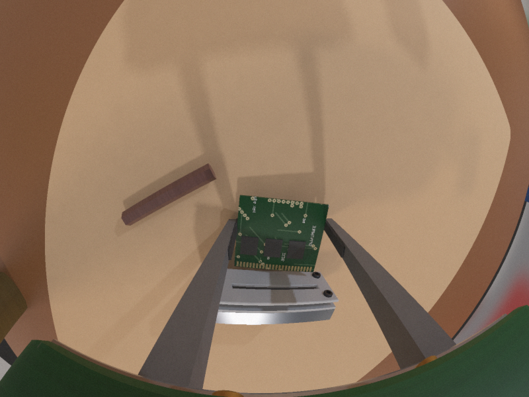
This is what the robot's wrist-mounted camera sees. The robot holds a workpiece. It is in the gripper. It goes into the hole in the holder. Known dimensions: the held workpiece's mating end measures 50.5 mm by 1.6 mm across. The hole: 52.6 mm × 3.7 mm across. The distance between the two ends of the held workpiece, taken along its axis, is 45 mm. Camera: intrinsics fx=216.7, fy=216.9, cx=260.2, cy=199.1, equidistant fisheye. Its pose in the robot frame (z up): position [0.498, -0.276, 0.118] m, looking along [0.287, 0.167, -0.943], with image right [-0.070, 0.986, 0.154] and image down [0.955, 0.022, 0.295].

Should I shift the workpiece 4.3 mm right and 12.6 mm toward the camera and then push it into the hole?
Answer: Not yet. Tilt the workpiece's tail end 3° right, pivoting on its leading end. Twist it 9° counterclockwise, as seen from its tail end. Then make that move, and guide it straight in.
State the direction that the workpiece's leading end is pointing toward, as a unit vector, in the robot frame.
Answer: [1.00, -0.04, 0.01]
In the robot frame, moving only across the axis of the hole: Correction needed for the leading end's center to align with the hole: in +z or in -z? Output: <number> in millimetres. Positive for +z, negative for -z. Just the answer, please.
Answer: 13.4
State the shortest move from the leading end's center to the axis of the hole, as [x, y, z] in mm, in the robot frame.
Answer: [0.0, -0.4, 13.4]
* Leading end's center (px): (274, 269)
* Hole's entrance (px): (277, 287)
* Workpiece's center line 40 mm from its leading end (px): (284, 209)
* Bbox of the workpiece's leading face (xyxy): [235, 264, 312, 272]
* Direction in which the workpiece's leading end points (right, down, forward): [-0.11, 0.96, 0.27]
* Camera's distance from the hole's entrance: 13.0 cm
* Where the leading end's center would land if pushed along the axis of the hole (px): (273, 273)
